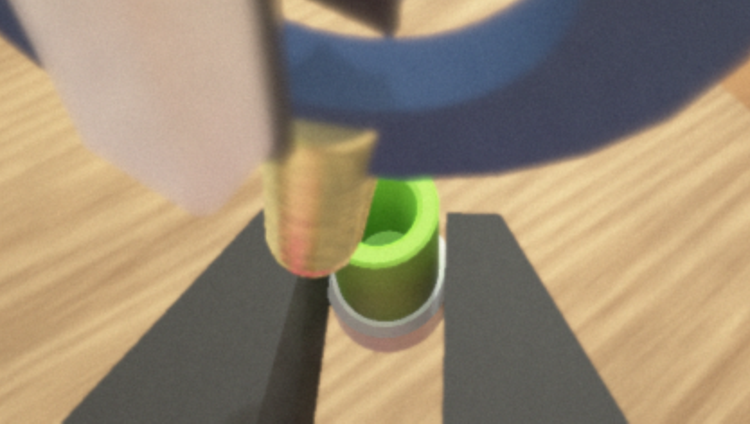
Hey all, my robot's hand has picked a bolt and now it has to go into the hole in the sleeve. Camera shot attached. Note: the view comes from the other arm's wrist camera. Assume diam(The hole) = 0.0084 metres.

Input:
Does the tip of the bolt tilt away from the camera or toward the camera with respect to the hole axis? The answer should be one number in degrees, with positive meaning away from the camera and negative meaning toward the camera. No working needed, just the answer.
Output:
7
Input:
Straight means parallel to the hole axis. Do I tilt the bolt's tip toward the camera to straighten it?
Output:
Yes.
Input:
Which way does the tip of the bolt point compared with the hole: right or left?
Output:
Left
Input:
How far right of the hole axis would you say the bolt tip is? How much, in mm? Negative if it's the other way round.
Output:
-6.2
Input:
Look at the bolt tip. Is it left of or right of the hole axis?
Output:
left
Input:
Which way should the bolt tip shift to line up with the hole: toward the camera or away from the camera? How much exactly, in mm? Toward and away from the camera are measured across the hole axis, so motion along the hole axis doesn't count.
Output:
7.7 mm away
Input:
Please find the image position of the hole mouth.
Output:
(379, 206)
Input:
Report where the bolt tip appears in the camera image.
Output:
(315, 228)
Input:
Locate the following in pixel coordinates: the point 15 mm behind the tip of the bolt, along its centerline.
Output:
(324, 144)
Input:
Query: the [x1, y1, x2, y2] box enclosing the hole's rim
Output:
[340, 171, 417, 243]
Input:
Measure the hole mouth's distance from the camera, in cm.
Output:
7.2 cm
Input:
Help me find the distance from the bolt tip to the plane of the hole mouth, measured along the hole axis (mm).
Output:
14.2
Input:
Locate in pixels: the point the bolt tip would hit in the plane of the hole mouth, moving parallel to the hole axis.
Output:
(335, 293)
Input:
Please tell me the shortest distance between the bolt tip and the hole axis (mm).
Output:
9.8
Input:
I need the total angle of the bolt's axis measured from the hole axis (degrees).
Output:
12
